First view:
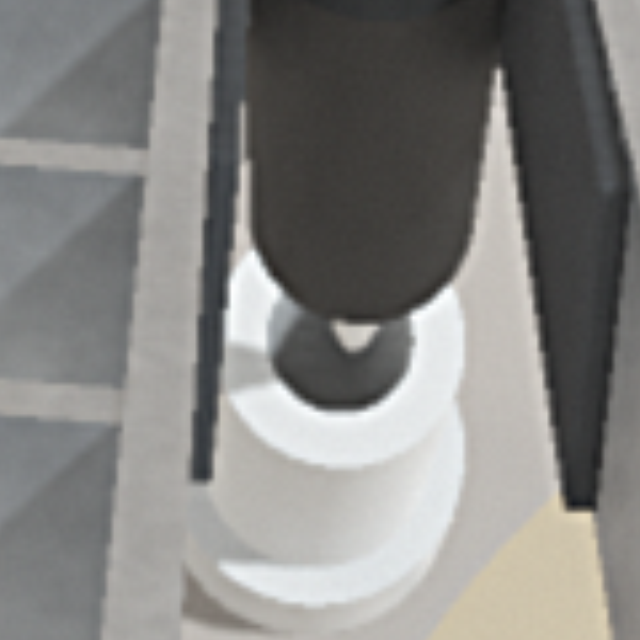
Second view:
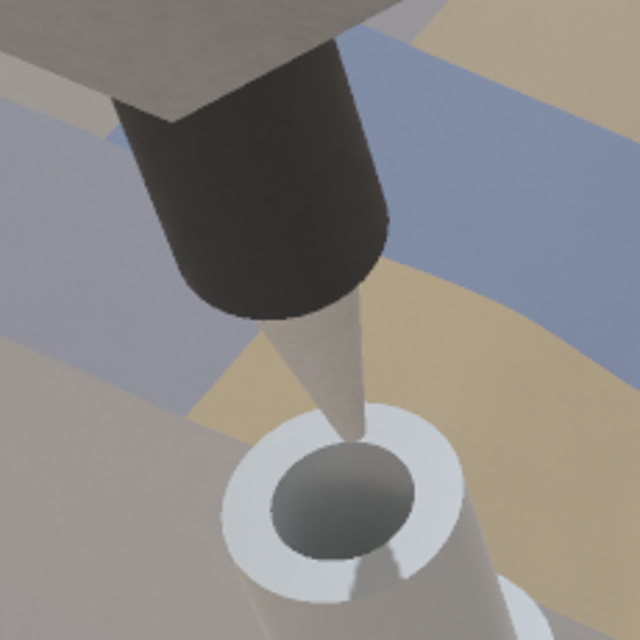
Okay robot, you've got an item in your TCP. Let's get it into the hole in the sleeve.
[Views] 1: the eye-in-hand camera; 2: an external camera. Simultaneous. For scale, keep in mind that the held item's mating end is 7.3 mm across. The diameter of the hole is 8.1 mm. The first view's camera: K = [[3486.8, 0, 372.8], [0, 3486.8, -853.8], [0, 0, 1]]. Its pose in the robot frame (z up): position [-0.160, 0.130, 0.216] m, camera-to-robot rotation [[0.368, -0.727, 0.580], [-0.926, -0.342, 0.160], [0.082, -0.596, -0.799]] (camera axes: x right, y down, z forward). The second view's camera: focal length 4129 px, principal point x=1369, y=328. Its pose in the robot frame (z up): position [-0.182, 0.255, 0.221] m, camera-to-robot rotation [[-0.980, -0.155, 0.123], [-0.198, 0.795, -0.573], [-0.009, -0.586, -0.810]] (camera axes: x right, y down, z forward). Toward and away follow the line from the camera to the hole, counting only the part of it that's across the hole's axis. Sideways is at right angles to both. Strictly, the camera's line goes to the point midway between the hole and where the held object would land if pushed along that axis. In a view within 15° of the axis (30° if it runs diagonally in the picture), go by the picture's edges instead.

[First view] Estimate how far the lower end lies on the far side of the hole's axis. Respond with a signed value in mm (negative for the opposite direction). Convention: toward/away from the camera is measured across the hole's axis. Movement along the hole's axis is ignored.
-1.7
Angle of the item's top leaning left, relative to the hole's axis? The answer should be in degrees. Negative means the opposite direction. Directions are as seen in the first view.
3
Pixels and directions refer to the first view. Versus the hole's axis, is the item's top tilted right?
No
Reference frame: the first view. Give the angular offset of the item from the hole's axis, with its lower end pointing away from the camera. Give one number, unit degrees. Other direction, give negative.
2
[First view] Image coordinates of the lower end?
x=354, y=335
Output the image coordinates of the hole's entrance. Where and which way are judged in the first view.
x=340, y=338
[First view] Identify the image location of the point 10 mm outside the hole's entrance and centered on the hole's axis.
x=354, y=276
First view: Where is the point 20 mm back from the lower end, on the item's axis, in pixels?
x=361, y=209
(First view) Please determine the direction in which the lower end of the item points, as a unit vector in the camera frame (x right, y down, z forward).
[-0.02, 0.58, 0.81]
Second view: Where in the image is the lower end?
x=352, y=431
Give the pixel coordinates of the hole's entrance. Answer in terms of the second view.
x=342, y=500
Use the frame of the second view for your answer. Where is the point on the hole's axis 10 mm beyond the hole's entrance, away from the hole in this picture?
x=304, y=399
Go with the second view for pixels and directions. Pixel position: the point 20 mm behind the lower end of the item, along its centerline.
x=281, y=230
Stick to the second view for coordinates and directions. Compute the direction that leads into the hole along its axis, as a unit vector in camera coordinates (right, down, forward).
[0.01, 0.59, 0.81]
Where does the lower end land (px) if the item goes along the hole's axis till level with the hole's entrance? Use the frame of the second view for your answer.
x=374, y=492
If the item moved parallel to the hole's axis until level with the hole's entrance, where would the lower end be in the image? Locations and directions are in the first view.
x=345, y=372
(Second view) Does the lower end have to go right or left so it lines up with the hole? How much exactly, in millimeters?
1.8 mm left
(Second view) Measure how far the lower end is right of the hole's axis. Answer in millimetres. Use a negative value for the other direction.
1.8
